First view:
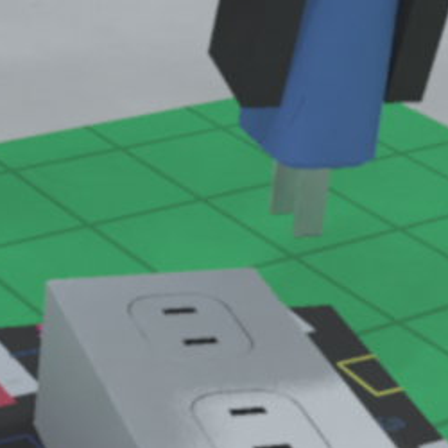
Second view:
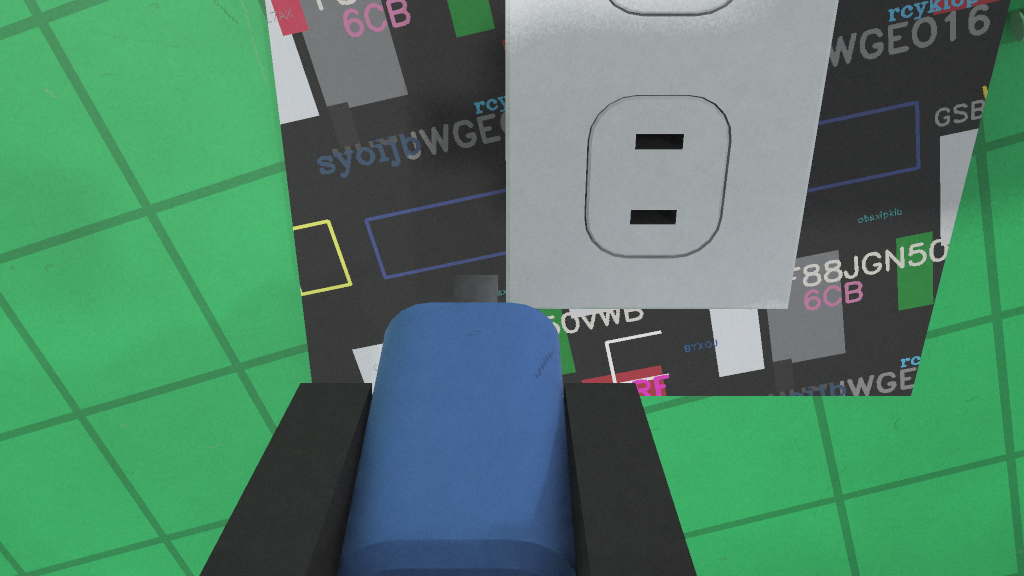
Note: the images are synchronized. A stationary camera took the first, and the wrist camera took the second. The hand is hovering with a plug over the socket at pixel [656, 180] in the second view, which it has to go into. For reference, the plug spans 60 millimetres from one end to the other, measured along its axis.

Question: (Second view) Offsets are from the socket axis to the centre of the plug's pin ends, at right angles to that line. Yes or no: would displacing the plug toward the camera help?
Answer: Yes

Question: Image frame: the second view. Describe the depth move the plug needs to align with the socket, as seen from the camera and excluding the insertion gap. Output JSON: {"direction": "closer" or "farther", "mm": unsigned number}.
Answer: {"direction": "closer", "mm": 12.0}

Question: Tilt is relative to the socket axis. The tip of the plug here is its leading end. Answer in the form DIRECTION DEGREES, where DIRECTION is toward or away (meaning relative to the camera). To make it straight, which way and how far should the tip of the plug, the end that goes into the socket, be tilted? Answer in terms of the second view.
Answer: away 4

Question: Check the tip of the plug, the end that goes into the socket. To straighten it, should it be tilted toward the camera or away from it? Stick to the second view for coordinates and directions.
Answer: Away from it

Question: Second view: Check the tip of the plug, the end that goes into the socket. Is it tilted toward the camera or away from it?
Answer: Toward the camera

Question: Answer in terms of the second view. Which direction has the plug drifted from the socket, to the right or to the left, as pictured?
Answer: It has drifted to the left.
